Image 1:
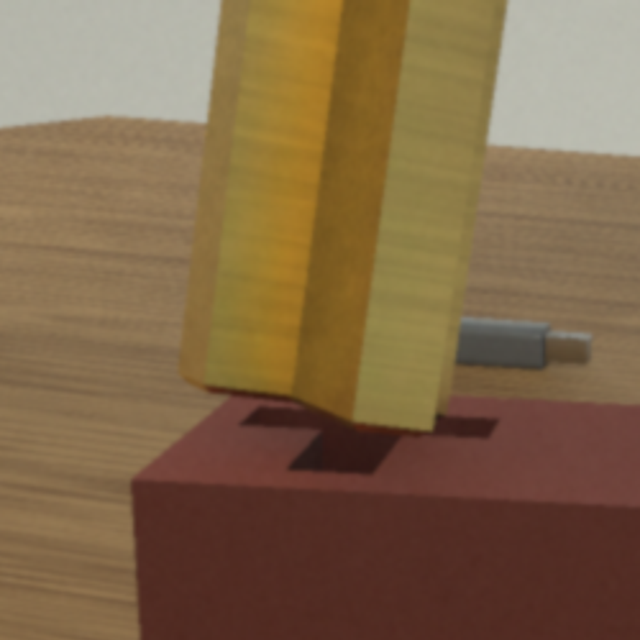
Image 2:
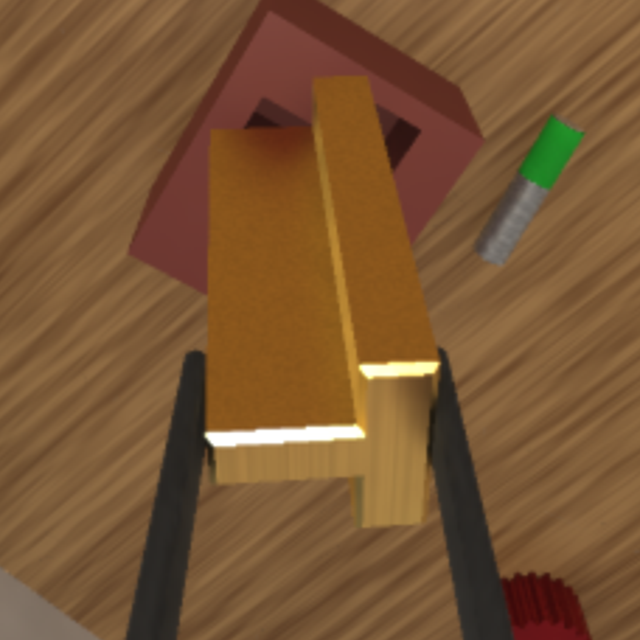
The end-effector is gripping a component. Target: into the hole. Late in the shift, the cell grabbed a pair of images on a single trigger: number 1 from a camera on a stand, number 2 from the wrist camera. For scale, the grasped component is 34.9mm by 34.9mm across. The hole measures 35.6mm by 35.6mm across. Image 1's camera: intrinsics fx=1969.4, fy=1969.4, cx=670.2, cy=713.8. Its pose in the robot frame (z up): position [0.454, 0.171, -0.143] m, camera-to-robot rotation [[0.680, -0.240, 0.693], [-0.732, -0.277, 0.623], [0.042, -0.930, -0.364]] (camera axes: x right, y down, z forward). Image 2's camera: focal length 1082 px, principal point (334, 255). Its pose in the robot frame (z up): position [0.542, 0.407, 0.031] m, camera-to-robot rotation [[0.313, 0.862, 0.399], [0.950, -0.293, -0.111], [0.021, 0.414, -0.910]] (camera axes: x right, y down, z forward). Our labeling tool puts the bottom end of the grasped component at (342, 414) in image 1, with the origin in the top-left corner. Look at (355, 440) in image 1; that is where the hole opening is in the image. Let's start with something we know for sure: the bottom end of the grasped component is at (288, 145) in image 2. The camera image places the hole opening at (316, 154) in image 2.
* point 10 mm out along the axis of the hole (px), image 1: (354, 368)
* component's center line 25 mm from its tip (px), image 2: (294, 204)
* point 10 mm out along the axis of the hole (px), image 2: (316, 169)
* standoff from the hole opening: 5.3 mm
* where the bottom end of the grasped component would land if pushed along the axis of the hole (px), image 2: (288, 138)
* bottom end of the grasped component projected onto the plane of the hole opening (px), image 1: (343, 453)

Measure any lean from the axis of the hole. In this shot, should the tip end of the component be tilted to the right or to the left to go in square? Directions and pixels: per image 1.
It should be tilted to the right.

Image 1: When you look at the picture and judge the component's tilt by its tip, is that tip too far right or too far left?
The tip is too far left.

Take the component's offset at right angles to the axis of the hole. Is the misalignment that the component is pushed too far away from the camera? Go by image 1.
No

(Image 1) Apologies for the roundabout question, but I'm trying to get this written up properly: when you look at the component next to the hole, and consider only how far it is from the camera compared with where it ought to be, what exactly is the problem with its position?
It's too close to the camera

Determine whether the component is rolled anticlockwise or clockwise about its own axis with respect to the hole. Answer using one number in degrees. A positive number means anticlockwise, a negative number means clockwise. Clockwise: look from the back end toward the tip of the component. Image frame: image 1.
32

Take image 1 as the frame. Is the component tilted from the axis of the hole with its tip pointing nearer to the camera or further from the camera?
nearer

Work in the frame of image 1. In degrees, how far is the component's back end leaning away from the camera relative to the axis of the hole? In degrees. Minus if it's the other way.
7

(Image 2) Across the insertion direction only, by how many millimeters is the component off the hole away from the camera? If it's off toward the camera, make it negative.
-3.9 mm

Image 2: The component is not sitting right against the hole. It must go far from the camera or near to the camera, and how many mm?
Far from the camera, by 3.9 mm.
